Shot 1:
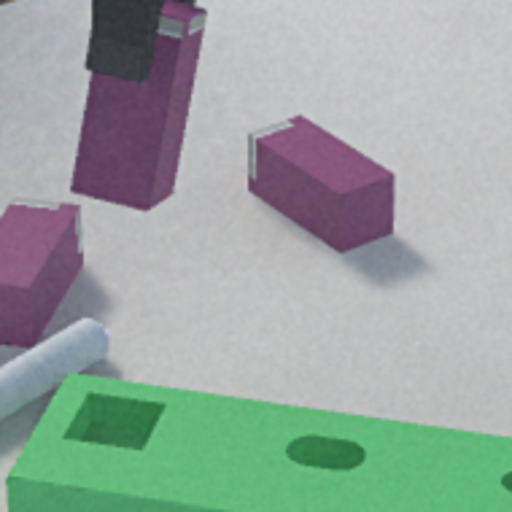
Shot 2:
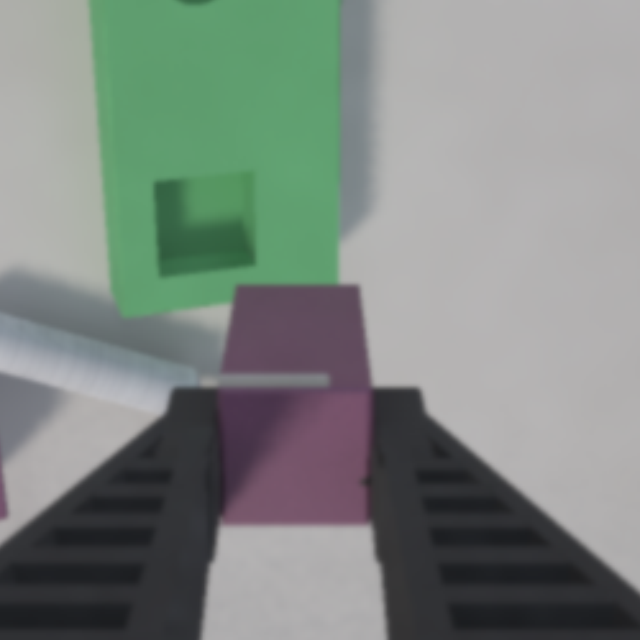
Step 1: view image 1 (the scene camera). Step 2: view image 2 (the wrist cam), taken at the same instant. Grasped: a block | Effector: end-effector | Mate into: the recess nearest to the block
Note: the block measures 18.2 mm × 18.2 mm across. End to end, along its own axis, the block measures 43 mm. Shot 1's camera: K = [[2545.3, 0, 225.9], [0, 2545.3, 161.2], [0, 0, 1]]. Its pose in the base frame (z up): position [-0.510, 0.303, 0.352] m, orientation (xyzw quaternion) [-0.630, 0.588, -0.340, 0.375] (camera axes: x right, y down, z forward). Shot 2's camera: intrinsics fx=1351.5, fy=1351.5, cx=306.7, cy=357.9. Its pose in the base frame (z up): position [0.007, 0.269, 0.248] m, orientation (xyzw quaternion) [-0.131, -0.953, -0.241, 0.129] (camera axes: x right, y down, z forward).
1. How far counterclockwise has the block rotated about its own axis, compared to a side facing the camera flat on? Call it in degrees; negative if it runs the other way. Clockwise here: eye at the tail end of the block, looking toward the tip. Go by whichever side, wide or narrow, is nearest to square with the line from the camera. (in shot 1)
-15
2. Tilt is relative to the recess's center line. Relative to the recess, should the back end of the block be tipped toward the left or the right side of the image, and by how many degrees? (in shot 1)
Toward the left side, 12 degrees
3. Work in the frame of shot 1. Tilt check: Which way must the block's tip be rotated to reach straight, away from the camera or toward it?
The tip must be rotated 15° away from the camera.
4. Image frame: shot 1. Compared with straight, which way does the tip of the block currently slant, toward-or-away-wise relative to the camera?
Toward the camera
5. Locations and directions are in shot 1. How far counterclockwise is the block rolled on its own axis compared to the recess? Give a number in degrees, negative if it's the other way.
-1
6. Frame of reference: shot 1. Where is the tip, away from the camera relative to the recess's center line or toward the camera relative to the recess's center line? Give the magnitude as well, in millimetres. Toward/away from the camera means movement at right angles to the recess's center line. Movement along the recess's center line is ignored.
toward, 0.2 mm
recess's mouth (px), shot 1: (115, 420)
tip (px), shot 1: (121, 195)
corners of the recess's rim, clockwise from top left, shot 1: (88, 392), (167, 403), (142, 450), (61, 438)
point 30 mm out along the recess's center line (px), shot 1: (110, 311)
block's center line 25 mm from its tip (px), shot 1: (141, 85)
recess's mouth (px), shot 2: (206, 224)
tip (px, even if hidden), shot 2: (297, 341)
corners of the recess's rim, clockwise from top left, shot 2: (153, 181), (254, 170), (256, 265), (158, 278)
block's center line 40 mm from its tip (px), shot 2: (295, 448)
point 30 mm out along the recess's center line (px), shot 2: (249, 285)
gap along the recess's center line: 60.2 mm
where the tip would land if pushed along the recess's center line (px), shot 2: (200, 208)
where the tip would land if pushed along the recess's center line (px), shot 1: (130, 420)
